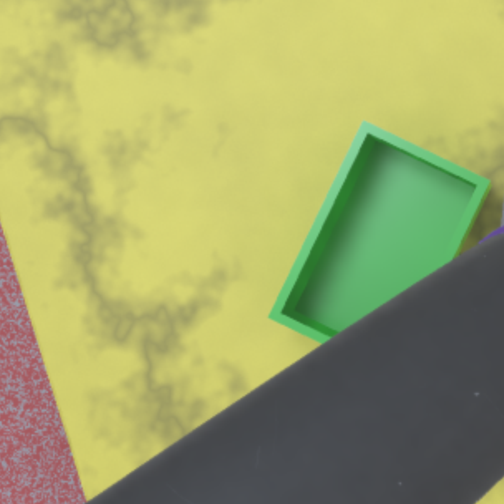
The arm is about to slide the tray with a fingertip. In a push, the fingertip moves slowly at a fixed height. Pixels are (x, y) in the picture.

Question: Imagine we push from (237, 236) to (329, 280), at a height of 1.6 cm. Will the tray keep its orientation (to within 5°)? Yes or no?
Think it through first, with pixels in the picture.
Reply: In the picture, it goes mostly right.
The center of mass is at (384, 249).
The push's line passes below the center of mass.
Pushing right, below the center of mass, turns it counterclockwise.
Answer: No
